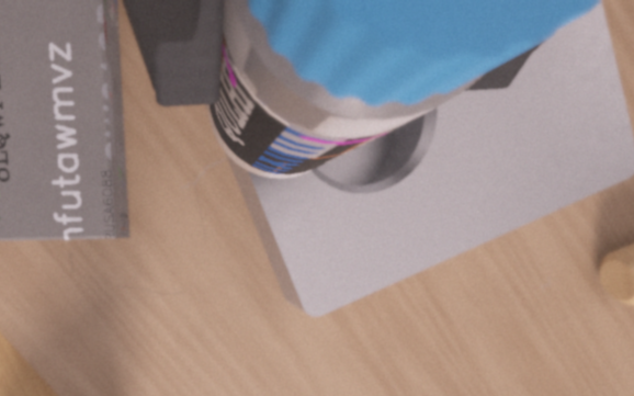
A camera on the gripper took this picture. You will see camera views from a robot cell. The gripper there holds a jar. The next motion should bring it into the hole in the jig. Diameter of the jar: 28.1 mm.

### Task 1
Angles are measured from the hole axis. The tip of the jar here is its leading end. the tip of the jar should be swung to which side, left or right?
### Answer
left

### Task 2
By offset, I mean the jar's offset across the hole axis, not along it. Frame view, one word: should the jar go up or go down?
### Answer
up

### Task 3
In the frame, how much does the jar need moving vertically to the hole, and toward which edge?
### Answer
1.3 mm, toward the top edge

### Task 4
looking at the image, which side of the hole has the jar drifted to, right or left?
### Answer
left

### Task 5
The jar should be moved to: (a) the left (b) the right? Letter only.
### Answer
b

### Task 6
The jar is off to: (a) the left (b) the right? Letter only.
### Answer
a
